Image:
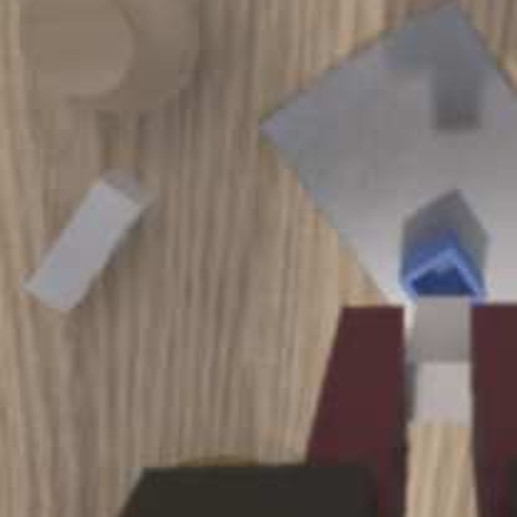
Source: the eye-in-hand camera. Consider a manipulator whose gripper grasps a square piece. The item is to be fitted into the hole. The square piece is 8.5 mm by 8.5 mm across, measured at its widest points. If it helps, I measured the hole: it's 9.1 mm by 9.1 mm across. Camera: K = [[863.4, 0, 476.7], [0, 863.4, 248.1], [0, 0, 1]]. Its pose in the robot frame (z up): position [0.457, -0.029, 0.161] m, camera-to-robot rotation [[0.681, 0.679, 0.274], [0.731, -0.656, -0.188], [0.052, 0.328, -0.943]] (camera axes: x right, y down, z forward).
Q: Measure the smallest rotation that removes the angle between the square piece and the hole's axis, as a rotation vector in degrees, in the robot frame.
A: [1, 4, 0]
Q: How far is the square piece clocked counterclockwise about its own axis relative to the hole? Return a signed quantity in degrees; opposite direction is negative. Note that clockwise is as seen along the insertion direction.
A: -32.0
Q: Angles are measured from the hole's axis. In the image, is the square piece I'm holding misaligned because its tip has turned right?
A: Yes
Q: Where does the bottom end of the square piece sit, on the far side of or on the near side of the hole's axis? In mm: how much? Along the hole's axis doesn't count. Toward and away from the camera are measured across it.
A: 3.2 mm to the near side
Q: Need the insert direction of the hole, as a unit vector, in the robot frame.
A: [0.00, 0.00, -1.00]
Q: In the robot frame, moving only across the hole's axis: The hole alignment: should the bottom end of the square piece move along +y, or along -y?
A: -y
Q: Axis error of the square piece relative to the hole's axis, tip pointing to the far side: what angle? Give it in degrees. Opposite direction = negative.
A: 3.7
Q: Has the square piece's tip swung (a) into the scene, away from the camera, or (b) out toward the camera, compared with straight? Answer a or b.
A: a
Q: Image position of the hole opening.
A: (442, 288)
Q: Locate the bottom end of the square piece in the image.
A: (443, 321)
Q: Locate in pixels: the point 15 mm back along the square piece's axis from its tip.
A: (440, 358)
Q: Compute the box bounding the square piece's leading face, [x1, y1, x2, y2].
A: [416, 296, 470, 346]
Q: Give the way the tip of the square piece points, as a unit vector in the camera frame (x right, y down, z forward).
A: [-0.01, -0.27, 0.96]
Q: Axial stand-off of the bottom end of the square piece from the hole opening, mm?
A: 22.1 mm
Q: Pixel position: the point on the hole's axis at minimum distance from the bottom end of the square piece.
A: (444, 339)
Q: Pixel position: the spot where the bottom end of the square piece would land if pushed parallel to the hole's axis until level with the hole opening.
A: (441, 272)
